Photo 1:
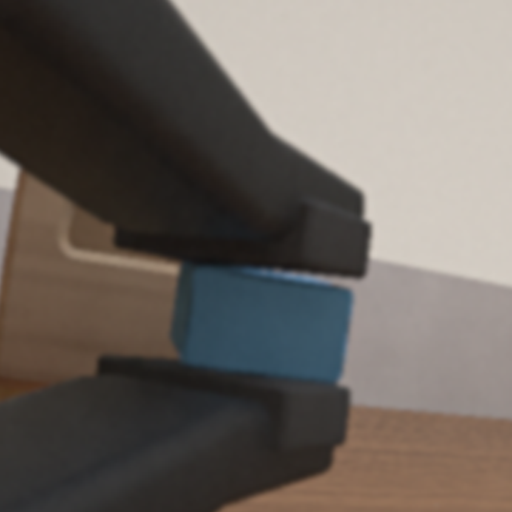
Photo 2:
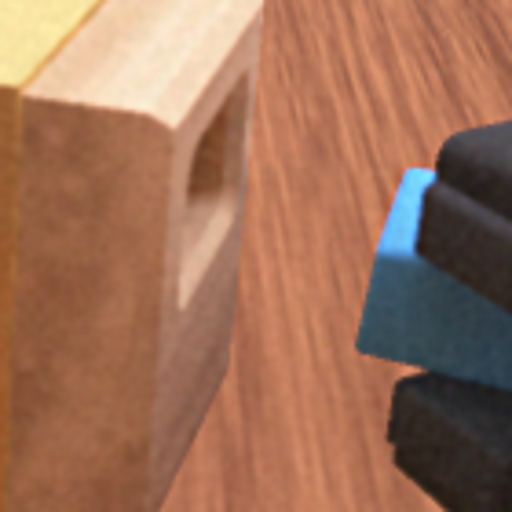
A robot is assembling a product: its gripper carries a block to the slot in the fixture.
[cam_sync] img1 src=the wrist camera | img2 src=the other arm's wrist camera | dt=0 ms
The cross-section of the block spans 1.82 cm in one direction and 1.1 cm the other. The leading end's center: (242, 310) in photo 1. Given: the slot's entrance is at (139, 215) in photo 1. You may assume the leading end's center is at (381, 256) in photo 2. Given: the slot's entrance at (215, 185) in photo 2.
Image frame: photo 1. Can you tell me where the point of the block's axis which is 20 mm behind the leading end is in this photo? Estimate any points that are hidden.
(268, 326)
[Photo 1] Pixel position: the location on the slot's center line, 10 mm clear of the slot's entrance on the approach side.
(141, 208)
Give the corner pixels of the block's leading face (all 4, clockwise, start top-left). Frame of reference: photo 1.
(182, 263), (311, 281), (301, 356), (172, 340)
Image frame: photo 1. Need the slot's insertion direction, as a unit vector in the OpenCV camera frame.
[-0.32, -0.01, 0.95]
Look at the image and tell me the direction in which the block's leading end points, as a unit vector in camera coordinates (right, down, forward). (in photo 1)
[-0.31, -0.09, 0.95]
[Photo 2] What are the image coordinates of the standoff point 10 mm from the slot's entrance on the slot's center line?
(338, 204)
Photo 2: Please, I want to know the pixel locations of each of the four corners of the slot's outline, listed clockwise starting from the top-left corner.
(247, 77), (235, 206), (181, 301), (192, 162)
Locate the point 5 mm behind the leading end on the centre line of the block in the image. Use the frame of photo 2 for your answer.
(438, 269)
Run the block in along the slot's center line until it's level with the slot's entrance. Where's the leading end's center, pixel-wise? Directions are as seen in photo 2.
(243, 234)
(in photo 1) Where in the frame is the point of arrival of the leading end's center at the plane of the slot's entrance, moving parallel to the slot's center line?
(229, 309)
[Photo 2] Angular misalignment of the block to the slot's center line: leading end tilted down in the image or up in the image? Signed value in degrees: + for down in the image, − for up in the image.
-4
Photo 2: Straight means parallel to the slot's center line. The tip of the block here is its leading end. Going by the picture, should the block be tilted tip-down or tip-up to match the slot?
tip-down
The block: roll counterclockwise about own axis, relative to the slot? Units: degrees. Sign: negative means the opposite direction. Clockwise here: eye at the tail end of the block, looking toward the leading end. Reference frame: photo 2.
1
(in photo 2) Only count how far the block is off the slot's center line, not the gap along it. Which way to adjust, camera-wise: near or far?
Near.
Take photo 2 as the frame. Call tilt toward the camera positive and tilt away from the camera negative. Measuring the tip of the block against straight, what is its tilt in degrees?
+2°
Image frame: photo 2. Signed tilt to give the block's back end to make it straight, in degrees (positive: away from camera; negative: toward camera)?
-2°
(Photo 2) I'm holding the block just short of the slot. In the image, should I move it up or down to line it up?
up
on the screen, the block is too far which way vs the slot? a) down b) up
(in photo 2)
a
